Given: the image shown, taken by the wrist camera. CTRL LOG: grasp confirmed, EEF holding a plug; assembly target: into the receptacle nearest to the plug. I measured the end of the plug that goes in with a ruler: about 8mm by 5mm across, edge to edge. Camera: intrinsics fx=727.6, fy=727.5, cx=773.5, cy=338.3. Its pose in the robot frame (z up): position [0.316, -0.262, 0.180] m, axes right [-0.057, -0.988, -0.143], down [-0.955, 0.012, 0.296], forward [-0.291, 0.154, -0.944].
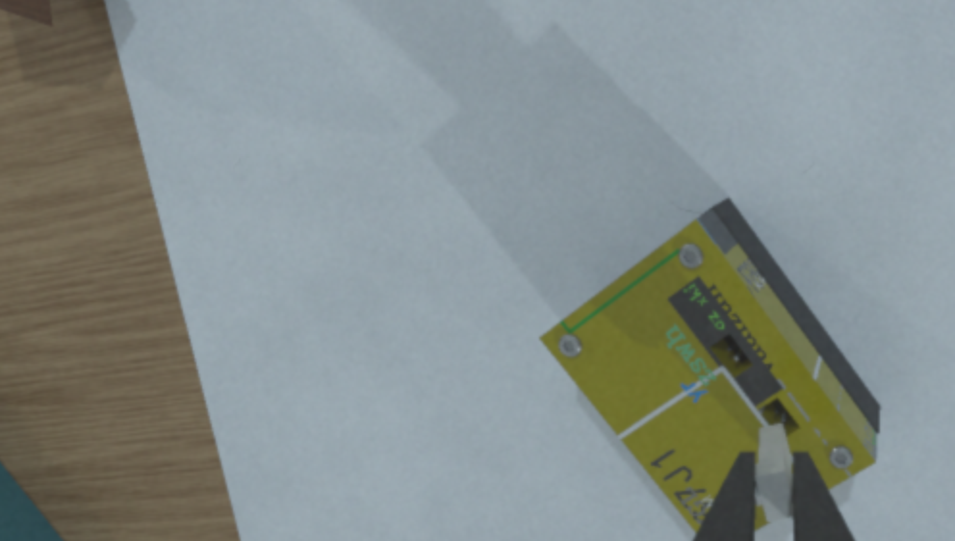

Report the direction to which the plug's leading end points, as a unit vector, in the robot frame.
[-0.03, 0.14, -0.99]

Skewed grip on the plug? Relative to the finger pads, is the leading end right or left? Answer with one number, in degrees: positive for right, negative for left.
0.0

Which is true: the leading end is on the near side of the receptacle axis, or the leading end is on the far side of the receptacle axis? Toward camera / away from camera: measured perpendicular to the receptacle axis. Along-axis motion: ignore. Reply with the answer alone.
far side

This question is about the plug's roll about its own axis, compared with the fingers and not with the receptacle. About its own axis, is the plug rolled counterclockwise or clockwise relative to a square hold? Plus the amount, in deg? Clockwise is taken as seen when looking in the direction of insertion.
counterclockwise, 13.7 degrees

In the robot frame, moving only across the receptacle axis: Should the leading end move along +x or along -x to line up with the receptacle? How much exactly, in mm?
+x, 4.6 mm

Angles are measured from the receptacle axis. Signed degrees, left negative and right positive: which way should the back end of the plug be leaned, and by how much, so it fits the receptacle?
-7.3°

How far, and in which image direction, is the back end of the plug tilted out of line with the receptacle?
7.3° to the right

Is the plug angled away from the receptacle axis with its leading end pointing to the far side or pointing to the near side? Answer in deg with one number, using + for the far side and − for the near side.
4.3

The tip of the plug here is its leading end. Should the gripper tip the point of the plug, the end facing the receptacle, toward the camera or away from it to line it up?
Toward the camera

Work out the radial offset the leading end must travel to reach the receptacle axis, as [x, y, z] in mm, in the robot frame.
[4.6, -0.8, 0.0]

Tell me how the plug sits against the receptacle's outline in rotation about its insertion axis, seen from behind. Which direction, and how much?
Clockwise, 22.6 degrees

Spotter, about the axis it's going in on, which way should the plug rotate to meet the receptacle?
Counterclockwise
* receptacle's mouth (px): (778, 419)
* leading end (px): (775, 441)
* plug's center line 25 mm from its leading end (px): (775, 495)
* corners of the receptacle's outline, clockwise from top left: (757, 410), (777, 397), (800, 427), (780, 440)
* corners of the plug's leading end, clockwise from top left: (760, 427), (782, 422), (790, 455), (768, 460)
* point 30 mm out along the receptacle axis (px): (756, 485)
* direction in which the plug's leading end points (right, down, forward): [0.00, -0.27, 0.96]
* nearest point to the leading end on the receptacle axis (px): (777, 422)
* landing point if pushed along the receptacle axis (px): (776, 438)
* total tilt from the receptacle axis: 8.5 degrees
